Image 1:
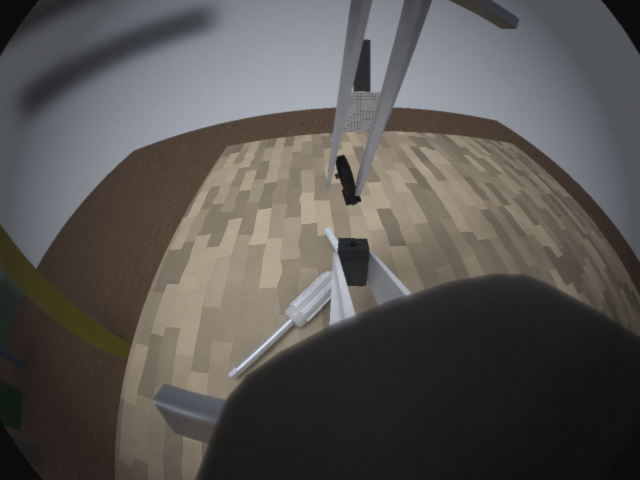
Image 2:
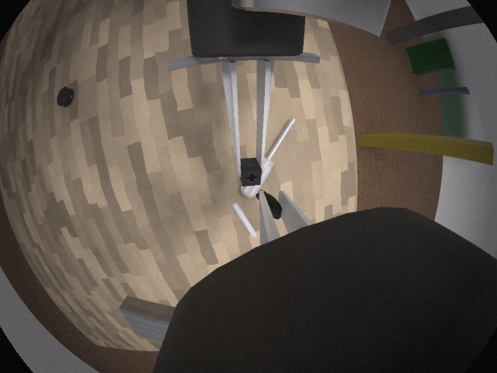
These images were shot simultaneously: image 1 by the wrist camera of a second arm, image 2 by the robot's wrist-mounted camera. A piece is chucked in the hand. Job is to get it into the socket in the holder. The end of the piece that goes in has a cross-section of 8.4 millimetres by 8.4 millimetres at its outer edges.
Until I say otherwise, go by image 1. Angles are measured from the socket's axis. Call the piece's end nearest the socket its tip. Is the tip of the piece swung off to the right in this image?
Yes.
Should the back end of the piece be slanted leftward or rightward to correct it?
It should be slanted rightward.
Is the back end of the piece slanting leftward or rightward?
It slants leftward.
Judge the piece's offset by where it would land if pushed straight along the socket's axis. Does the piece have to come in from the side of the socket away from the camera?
No
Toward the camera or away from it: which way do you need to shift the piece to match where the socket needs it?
Away
